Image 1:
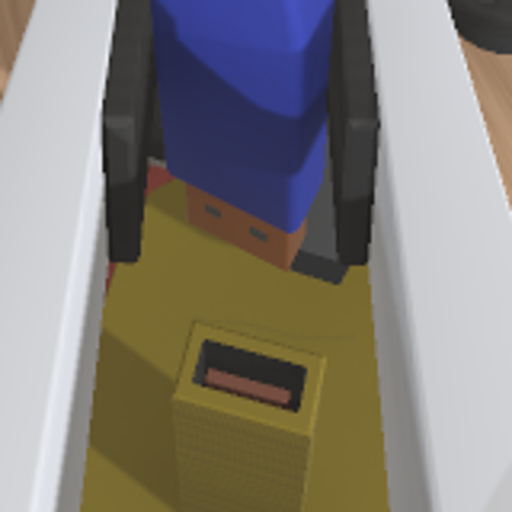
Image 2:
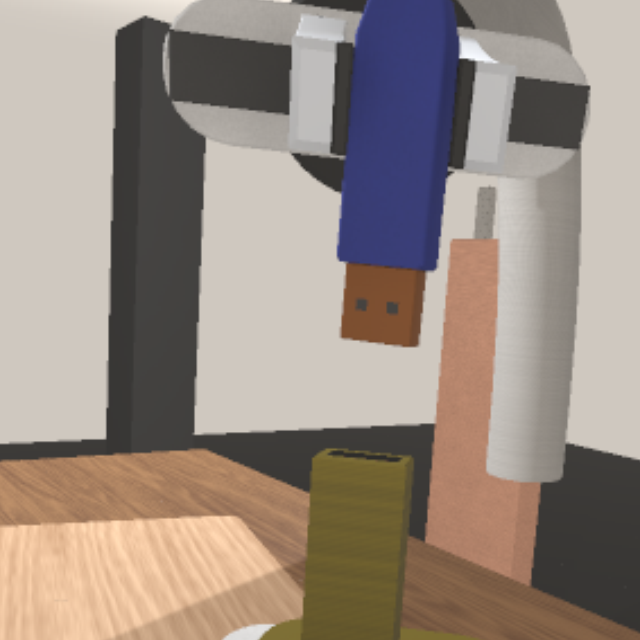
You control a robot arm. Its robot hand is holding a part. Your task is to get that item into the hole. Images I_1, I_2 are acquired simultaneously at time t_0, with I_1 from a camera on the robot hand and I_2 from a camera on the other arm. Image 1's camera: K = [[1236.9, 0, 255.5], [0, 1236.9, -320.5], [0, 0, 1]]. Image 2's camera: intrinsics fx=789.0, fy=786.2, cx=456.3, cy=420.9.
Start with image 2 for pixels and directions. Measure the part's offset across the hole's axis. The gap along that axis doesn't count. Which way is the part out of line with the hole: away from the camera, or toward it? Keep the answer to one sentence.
It is out of line toward the camera.
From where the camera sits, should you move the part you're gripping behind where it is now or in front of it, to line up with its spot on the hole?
Behind
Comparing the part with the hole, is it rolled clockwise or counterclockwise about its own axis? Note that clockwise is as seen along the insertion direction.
Clockwise
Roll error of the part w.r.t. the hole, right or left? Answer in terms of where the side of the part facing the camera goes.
Left
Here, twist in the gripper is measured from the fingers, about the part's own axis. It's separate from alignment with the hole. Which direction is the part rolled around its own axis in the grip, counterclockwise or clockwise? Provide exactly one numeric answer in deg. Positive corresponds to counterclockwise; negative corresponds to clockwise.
-27
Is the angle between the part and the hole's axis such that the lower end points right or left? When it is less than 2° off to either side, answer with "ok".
ok
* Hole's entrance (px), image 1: (249, 375)
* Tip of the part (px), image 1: (246, 228)
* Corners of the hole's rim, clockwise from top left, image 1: (203, 338), (308, 367), (298, 413), (191, 383)
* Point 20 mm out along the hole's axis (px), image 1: (252, 303)
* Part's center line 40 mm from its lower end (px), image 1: (241, 13)
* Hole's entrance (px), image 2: (364, 456)
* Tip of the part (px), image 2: (379, 342)
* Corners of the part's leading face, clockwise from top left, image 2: (339, 338), (351, 337), (419, 346), (408, 347)
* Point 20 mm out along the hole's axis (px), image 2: (373, 340)
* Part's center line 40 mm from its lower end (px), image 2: (404, 80)
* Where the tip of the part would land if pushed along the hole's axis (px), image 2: (370, 465)
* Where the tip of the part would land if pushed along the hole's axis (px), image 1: (244, 304)
